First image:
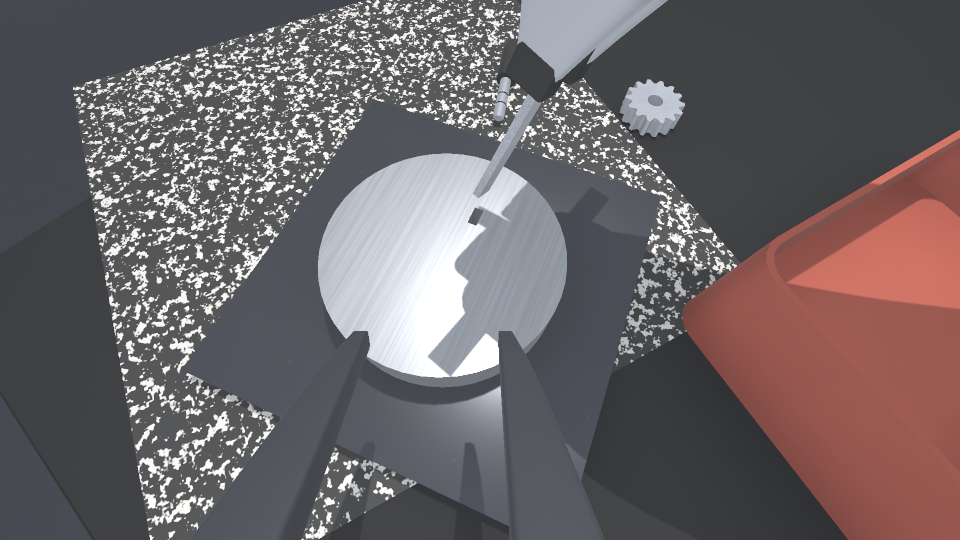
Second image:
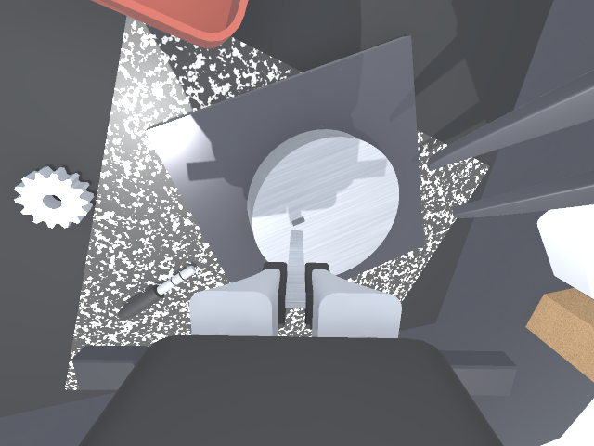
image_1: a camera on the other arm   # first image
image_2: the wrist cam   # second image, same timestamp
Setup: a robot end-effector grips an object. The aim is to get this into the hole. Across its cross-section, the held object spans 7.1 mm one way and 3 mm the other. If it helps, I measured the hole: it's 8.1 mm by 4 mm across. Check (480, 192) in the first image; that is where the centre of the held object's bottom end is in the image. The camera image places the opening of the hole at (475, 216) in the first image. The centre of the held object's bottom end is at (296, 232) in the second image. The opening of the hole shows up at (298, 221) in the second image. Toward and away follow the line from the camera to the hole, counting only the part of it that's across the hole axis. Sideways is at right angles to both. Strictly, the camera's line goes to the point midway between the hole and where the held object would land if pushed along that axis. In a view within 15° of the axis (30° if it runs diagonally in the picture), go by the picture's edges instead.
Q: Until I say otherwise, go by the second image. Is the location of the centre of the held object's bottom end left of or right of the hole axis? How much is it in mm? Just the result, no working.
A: 4.6 mm left
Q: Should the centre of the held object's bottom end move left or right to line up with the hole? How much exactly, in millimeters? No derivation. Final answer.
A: 4.6 mm right
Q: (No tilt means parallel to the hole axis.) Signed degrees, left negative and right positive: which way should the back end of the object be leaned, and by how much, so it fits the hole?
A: +9°
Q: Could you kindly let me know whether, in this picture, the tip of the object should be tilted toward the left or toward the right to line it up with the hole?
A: The tip should be tilted toward the left.
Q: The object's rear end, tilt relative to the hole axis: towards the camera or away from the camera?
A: towards
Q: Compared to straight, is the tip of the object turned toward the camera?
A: No
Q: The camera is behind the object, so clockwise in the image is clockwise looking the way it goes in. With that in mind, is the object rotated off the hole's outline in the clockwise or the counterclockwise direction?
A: It's rotated off in the clockwise direction.
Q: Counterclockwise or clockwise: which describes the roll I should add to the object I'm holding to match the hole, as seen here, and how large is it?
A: Counterclockwise, 19°.
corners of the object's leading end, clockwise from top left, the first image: (472, 193), (483, 186), (488, 191), (477, 198)
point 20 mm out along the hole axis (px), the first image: (476, 188)
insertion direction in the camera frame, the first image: [-0.02, 0.41, 0.91]
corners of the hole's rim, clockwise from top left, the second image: (291, 221), (303, 216), (305, 221), (293, 226)
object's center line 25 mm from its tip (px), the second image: (296, 248)
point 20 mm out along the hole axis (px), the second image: (308, 237)
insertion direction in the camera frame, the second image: [-0.28, -0.46, 0.84]
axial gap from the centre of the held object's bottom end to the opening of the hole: 11.5 mm
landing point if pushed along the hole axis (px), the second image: (291, 223)
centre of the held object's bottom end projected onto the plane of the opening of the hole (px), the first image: (480, 208)
